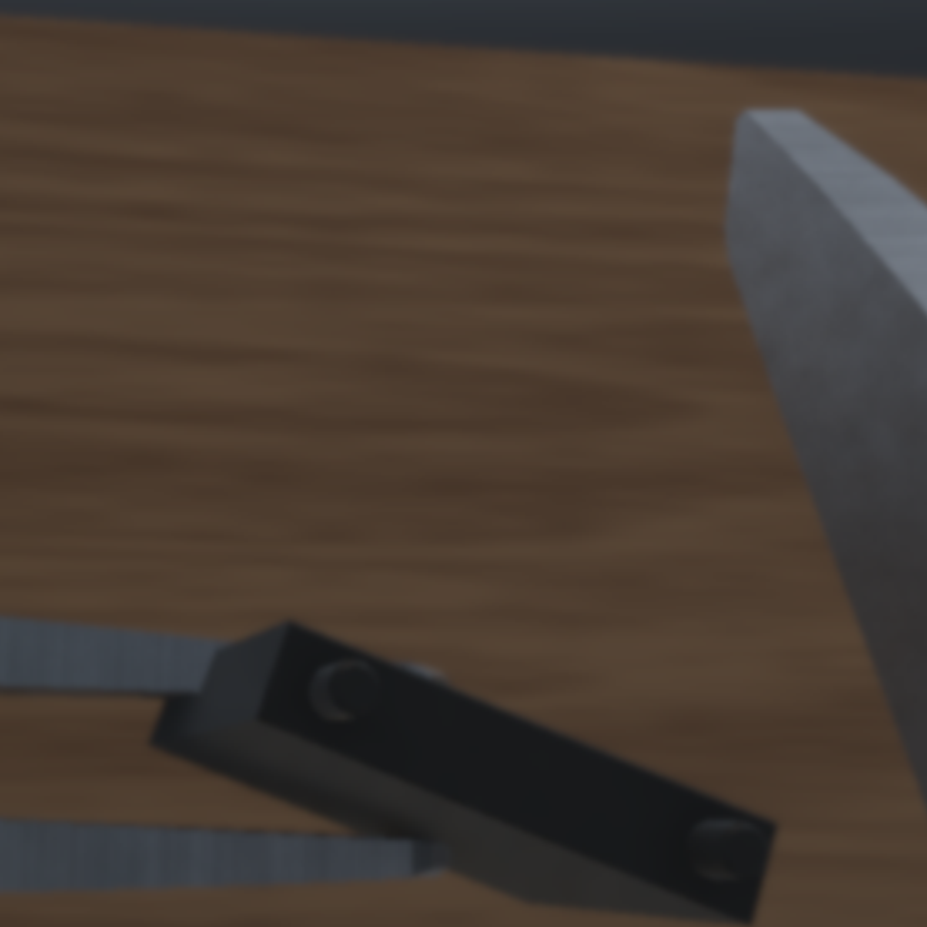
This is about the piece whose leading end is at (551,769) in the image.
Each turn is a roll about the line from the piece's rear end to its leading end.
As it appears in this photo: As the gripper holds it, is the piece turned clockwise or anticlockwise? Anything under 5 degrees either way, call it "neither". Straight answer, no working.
Clockwise
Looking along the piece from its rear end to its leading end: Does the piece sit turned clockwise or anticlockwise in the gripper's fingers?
Anticlockwise
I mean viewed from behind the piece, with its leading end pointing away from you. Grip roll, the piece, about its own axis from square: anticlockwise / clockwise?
Anticlockwise
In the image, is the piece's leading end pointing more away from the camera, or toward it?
Toward
